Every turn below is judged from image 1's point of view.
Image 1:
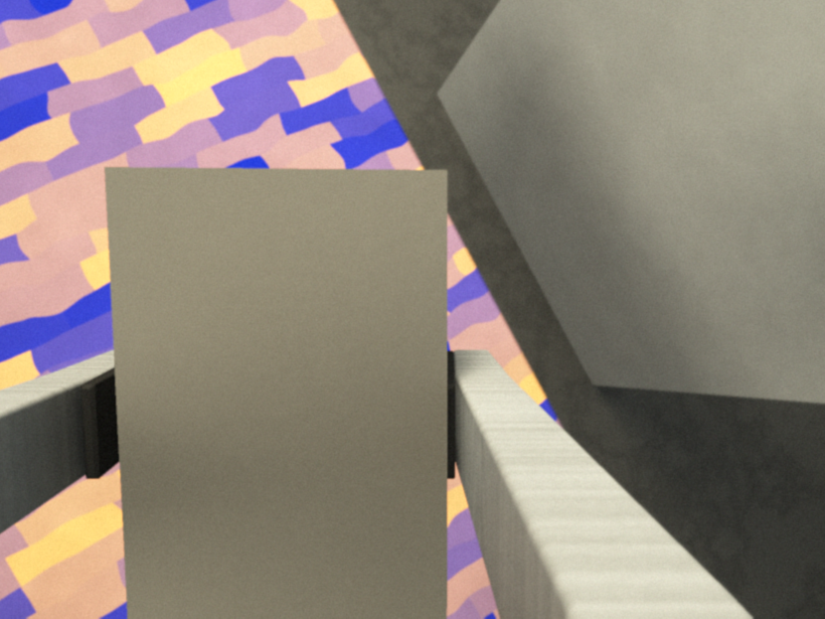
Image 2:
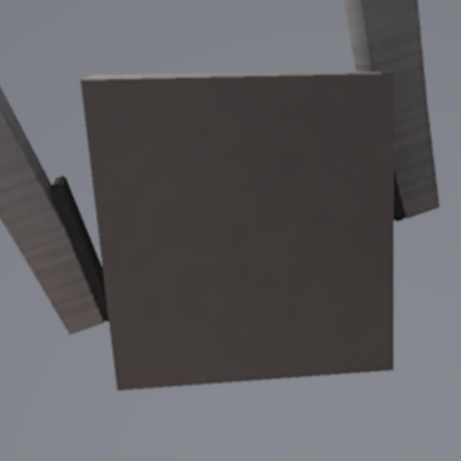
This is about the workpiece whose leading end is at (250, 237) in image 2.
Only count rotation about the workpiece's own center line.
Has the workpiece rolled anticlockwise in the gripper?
Yes

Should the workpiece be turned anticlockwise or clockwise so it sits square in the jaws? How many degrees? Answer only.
16° clockwise
